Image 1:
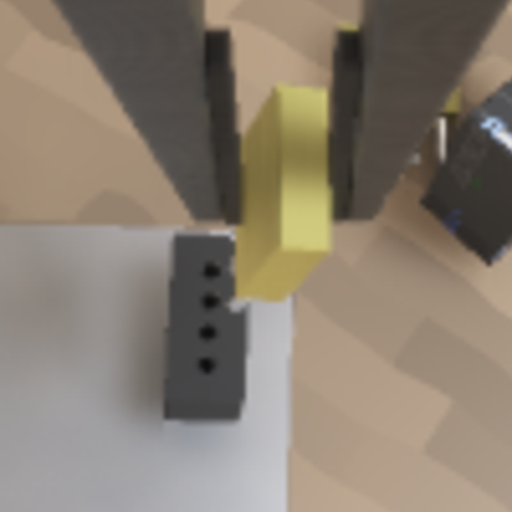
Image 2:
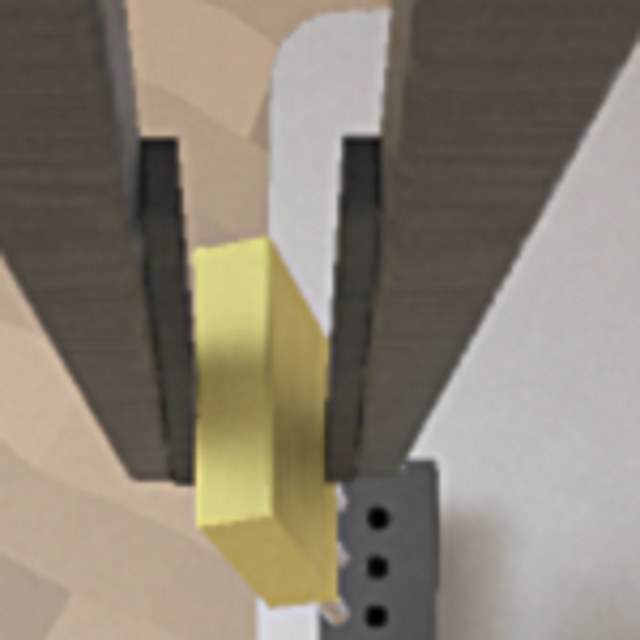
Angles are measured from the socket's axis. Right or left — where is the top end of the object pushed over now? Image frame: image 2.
It is pushed over to the left.
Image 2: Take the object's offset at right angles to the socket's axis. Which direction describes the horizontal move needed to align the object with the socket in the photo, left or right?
Right
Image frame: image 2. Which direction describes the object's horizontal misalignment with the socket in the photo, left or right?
Left
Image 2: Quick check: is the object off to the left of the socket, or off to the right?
It's off to the left.
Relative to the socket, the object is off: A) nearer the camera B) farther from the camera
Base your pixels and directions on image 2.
A
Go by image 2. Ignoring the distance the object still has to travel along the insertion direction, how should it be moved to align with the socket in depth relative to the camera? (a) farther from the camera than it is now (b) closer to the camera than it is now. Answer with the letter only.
a
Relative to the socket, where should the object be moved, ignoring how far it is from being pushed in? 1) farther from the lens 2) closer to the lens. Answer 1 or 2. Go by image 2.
1
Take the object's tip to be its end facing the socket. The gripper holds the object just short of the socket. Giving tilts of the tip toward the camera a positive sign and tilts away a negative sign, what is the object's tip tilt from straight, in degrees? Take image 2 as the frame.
+2°
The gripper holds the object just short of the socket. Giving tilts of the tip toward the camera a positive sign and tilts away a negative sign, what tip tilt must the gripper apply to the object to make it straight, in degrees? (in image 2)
-2°
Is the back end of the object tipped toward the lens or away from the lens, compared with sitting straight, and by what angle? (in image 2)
Away from the lens, 2°
